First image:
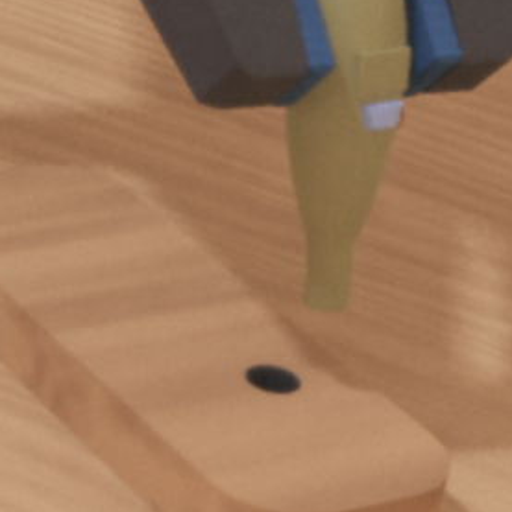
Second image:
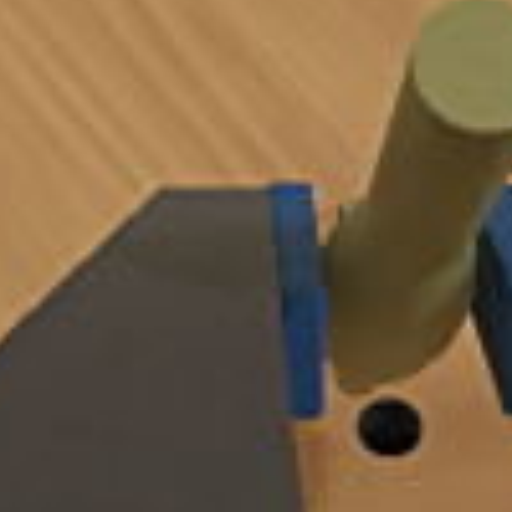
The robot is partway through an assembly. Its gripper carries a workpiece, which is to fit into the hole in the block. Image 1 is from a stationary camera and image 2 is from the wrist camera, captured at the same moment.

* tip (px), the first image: (326, 304)
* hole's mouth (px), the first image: (272, 379)
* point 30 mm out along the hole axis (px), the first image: (348, 56)
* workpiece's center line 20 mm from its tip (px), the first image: (345, 70)
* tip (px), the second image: (357, 370)
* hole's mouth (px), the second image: (389, 427)
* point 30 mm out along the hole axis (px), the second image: (432, 215)
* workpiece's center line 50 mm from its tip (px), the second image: (472, 92)
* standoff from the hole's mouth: 7.6 mm
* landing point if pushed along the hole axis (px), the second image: (349, 415)
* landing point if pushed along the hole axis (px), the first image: (307, 381)
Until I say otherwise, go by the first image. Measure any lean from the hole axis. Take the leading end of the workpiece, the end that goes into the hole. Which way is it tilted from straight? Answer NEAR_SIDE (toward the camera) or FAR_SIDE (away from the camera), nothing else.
NEAR_SIDE
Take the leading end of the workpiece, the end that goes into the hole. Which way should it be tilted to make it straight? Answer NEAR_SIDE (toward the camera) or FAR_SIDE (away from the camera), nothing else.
FAR_SIDE
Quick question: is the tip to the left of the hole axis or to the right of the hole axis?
right
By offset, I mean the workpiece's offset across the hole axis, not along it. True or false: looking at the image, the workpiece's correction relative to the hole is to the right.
False
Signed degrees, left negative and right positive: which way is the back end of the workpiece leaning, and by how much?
-8°
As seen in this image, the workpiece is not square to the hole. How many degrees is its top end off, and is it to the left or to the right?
8 degrees, to the left
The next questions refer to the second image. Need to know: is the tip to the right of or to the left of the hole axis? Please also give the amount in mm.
left, 2.9 mm
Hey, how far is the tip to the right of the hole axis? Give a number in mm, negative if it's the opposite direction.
-2.9
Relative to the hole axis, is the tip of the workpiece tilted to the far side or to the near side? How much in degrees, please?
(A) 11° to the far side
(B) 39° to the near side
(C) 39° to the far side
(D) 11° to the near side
A
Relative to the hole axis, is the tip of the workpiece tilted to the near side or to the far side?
far side
